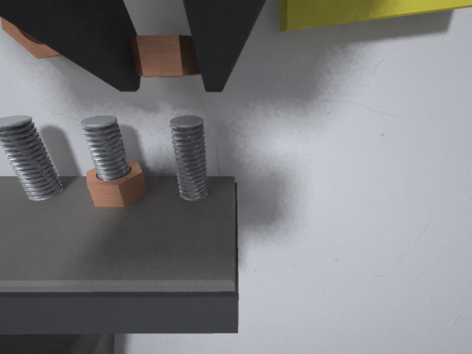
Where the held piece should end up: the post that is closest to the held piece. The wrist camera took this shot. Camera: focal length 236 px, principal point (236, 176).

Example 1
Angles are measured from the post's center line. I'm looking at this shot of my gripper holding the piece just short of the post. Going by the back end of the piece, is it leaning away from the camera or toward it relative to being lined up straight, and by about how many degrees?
Away from the camera, 3°
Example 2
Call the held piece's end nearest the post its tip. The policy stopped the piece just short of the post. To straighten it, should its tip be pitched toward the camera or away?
Its tip should be pitched away from the camera.
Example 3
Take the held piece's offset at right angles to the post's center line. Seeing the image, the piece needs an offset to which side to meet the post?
The right
